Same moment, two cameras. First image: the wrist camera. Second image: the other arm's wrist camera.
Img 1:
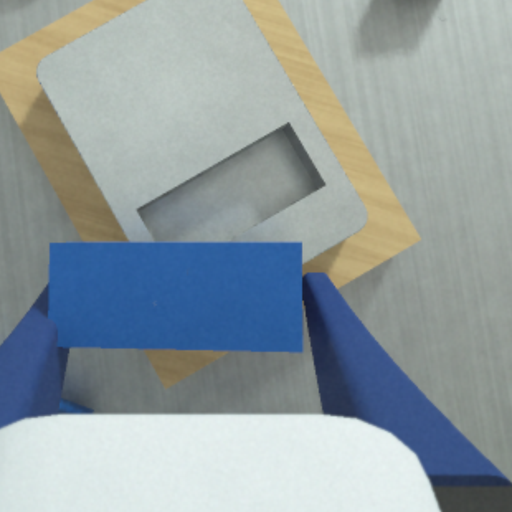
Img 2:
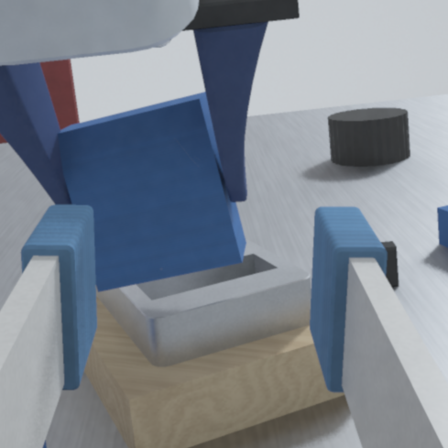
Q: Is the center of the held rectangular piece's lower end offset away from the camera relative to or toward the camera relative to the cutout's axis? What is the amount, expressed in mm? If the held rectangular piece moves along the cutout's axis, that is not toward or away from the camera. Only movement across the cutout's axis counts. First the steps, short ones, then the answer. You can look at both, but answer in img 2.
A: Leading end at (173, 266), cutout at (205, 275)
Gap along the axis ≈ 10.1 mm
Pushed straight in, it lands at (178, 300)
Its miss has a component of 21.2 px toward the camera
Scale that way ≈ 1.21 px/mm
Offset = 21.2 / 1.21 = 17.5 mm
Final answer: Toward, 17.5 mm
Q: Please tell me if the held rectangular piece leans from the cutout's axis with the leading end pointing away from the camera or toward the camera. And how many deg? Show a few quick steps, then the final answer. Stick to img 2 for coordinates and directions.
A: If it were straight, the held rectangular piece would be seen about 71° from end-on
It's seen about 73° from end-on
Its tail end leans 73 - 71 = 2° away from the camera, so its leading end points toward the camera
Final answer: Toward, 2°
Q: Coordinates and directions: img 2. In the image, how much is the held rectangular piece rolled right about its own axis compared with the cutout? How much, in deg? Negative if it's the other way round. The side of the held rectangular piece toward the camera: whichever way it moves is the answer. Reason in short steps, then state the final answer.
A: Across its leading end, its midline runs from (105, 281) to (244, 252)
Matched to the cutout, that would run from (105, 292) to (237, 242)
So it's rolled about 30° left
Final answer: -30
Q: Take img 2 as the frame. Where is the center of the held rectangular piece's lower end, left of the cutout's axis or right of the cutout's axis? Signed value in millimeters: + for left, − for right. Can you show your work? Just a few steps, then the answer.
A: Leading end at (173, 266), cutout at (205, 275)
Gap along the axis ≈ 10.1 mm
Pushed straight in, it lands at (178, 300)
Its miss has a component of 30.6 px left
Scale that way ≈ 3.34 px/mm
Offset = 30.6 / 3.34 = 9.2 mm
Final answer: 9.2
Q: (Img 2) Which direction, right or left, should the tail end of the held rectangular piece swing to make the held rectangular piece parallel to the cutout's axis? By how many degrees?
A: Right, 8°
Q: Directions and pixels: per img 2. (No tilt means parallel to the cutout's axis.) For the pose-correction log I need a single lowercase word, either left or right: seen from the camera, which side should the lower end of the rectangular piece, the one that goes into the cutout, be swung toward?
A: left
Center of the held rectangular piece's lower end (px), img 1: (207, 280)
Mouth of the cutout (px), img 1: (231, 197)
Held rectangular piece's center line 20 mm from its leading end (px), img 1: (194, 286)
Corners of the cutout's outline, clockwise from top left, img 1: (135, 209), (289, 121), (326, 185), (172, 274)
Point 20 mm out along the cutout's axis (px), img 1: (236, 192)
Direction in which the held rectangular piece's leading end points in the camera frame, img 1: [0.15, 0.09, 0.98]
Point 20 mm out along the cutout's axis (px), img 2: (198, 213)
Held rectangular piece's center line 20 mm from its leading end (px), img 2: (155, 200)
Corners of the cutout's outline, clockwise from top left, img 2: (133, 282), (253, 253), (278, 267), (151, 300)
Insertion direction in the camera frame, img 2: [0.11, 0.98, 0.18]
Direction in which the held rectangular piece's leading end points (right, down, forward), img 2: [0.25, 0.96, 0.15]
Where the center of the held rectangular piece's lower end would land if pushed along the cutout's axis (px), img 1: (206, 277)
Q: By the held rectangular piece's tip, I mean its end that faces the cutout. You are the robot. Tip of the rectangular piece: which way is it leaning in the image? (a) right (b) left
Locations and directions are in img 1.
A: a
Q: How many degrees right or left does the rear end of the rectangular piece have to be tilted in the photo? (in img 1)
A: 8° right.
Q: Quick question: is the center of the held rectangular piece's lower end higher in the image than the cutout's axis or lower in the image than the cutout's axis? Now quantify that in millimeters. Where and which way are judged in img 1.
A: Lower, 18.8 mm
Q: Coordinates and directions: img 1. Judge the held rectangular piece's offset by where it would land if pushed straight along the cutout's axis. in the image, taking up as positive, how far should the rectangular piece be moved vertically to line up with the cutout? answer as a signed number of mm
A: +18.8 mm
